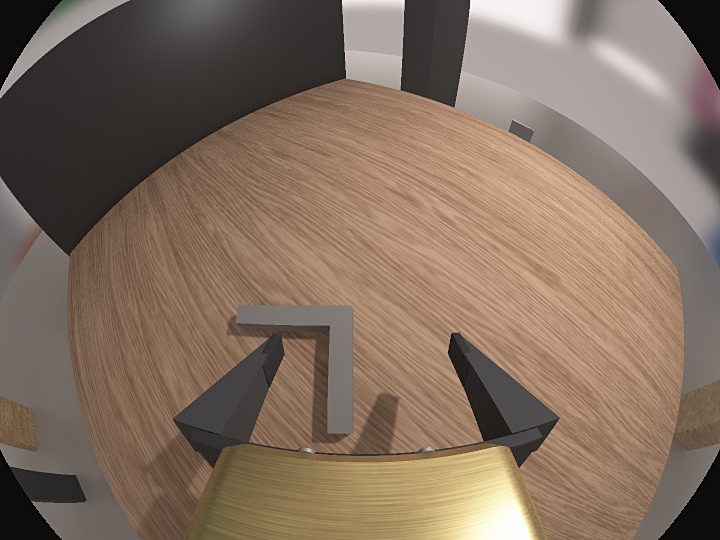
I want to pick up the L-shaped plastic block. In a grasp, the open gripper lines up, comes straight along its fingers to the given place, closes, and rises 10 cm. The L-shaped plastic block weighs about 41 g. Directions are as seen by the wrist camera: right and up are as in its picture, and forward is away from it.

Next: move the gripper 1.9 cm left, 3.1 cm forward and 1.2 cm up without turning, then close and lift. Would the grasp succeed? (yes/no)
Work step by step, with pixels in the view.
Open fingertips: [270, 315] and [409, 316]
Their height above the table: 3.0 cm
Way in: clear.
Between the pads: nothing. They close 1.2 cm to the side of it.
Answer: no

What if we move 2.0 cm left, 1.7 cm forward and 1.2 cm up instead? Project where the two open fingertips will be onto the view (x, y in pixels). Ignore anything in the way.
[261, 318] and [412, 319]

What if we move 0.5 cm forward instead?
[285, 341] and [446, 340]
